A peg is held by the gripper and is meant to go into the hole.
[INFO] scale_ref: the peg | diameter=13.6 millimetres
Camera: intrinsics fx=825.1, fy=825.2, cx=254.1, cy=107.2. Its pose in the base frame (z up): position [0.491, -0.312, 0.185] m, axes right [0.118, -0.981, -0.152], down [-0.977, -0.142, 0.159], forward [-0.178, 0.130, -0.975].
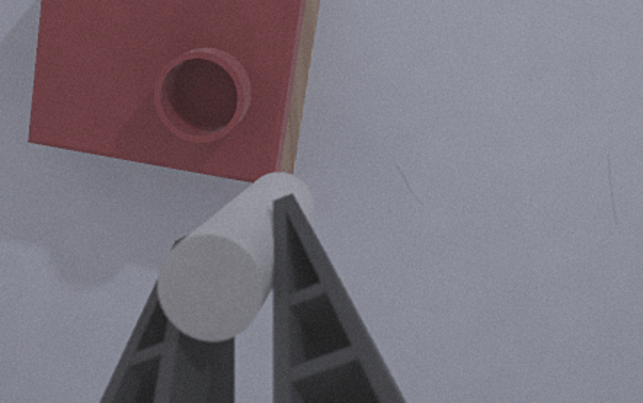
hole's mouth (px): (198, 97)
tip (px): (279, 206)
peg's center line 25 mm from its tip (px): (257, 232)
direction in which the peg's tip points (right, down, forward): [0.18, -0.05, 0.98]
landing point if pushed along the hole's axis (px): (291, 180)
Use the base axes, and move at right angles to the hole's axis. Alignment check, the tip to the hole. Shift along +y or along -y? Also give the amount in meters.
0.0227 m +y
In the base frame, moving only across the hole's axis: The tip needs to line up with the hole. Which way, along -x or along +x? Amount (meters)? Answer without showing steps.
0.0155 m +x
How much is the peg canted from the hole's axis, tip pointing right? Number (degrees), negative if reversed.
2
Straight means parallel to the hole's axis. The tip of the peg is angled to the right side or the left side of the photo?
It is angled to the right side.
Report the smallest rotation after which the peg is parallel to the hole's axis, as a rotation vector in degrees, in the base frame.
[2, -6, 0]
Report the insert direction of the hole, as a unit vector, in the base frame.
[0.00, 0.00, -1.00]
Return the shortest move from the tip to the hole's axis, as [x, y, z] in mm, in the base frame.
[15.5, 22.7, 0.0]
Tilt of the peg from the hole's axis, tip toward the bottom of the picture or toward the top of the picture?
down
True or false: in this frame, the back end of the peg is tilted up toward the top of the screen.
True
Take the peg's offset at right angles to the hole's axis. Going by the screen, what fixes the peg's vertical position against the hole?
Bring it higher
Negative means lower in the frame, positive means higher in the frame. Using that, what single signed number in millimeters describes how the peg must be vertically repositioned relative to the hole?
+18.1 mm
